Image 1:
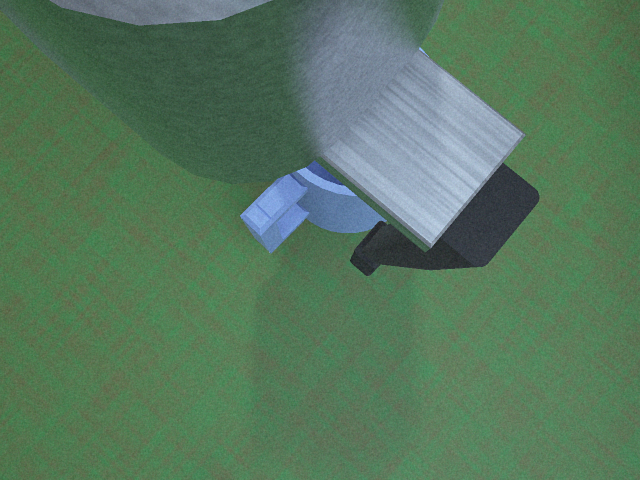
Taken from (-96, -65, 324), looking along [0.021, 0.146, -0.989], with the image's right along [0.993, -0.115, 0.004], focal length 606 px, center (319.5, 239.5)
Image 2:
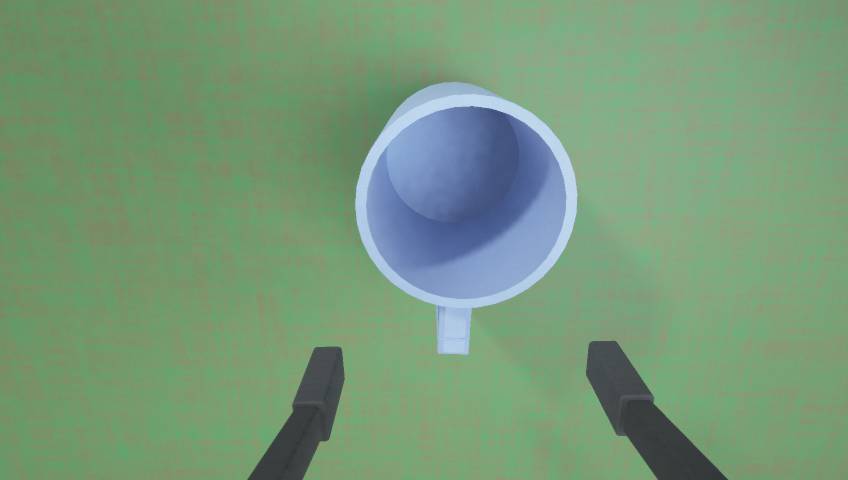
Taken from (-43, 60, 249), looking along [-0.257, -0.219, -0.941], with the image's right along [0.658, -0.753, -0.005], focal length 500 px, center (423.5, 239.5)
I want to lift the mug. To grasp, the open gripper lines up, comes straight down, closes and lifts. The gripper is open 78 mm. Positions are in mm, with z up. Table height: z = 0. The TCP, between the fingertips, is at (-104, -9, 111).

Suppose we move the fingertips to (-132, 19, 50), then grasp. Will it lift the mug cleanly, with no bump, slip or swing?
No.

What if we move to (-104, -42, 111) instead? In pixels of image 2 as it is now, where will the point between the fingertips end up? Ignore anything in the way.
(535, 415)

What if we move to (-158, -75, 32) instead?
(474, 414)

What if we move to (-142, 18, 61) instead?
(347, 315)

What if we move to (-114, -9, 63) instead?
(440, 312)
